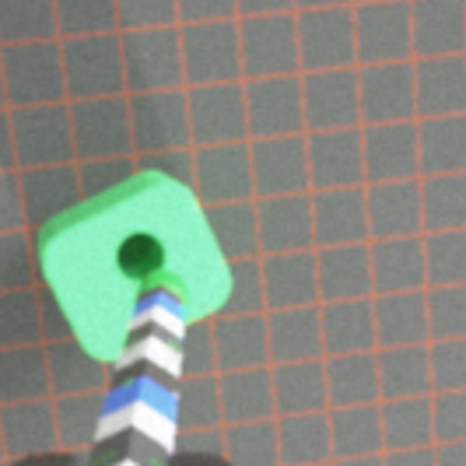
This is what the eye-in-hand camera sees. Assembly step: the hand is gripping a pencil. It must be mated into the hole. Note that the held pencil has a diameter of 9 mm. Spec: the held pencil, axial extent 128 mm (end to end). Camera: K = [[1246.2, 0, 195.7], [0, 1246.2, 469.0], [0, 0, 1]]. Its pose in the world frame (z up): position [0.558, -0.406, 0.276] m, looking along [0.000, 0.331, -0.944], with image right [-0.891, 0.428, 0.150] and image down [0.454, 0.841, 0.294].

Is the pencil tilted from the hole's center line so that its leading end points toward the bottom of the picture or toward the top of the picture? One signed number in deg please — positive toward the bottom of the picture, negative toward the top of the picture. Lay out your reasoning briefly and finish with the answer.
Leading end at (162, 295)
50 mm back along its center line: (149, 365)
If it were straight, that would be at (208, 355)
The difference has a component of 9.3 px toward the bottom of the picture
At about 7.3 px/mm, that's 9.3 / 7.3 = 1.3 mm
Its rear end leans asin(1.3 / 50) = 1° that way, so its leading end points toward the top of the picture
Answer: -1
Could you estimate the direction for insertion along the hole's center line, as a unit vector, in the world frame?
[0.00, 0.00, -1.00]
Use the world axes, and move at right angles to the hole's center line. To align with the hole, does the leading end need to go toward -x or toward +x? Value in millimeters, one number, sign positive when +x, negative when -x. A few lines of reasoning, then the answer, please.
Move to the right ≈ 0.1 mm, along [-0.90, 0.43, 0.00]
Move toward the bottom of the picture ≈ -2.0 mm, along [0.43, 0.90, 0.00]
x: 0.1 × -0.9 + -2.0 × 0.43 = -1.0 mm
Answer: -1.0
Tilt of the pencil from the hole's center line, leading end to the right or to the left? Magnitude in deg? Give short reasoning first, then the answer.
Leading end at (162, 295)
50 mm back along its center line: (149, 365)
If it were straight, that would be at (208, 355)
The difference has a component of 58.8 px to the left
At about 7.38 px/mm, that's 58.8 / 7.38 = 8.0 mm
Its rear end leans asin(8.0 / 50) = 9° that way, so its leading end points to the right
Answer: 9 deg right
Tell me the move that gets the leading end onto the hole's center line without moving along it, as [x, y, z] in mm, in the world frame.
[-0.9, -1.7, 0.0]
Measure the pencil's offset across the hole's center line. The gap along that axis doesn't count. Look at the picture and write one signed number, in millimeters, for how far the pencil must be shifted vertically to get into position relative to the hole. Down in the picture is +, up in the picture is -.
-2.0 mm
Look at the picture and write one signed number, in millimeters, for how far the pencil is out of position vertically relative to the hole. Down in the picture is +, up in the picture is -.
+2.0 mm
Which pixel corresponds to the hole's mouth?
(141, 256)
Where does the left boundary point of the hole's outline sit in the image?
(115, 257)
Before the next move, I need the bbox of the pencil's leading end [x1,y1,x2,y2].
[142, 274, 182, 314]
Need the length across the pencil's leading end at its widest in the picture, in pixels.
41
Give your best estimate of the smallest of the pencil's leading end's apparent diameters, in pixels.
40
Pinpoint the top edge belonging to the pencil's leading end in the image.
(162, 274)
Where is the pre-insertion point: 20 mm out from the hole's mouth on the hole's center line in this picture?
(153, 271)
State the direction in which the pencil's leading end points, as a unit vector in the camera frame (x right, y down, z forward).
[0.01, -0.32, 0.95]
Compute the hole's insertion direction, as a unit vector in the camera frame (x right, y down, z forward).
[-0.15, -0.29, 0.94]
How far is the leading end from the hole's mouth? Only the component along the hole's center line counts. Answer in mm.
Can't tell exactly from nearly end-on: probably 25 to 51 mm. A look from the side would help.
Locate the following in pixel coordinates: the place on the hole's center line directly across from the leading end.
(162, 283)
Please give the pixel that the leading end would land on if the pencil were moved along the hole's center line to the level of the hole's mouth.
(140, 266)
